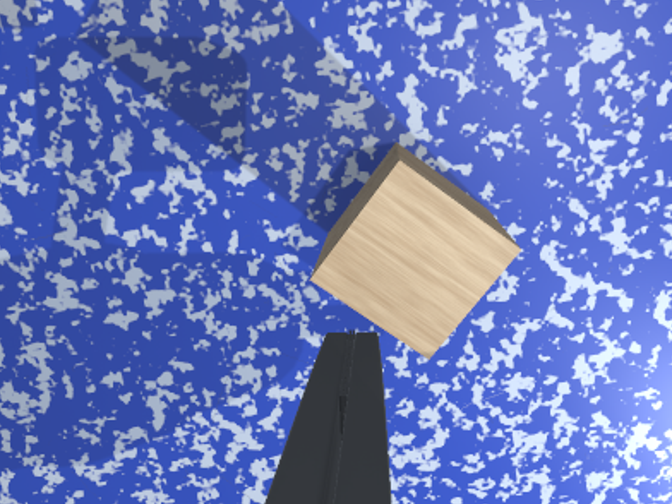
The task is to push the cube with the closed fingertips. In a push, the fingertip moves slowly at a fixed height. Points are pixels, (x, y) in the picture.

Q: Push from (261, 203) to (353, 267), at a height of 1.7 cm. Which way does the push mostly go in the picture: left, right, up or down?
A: right

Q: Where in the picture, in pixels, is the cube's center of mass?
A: (411, 240)

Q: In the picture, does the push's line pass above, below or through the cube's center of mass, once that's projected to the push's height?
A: Below it

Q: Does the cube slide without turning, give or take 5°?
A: No
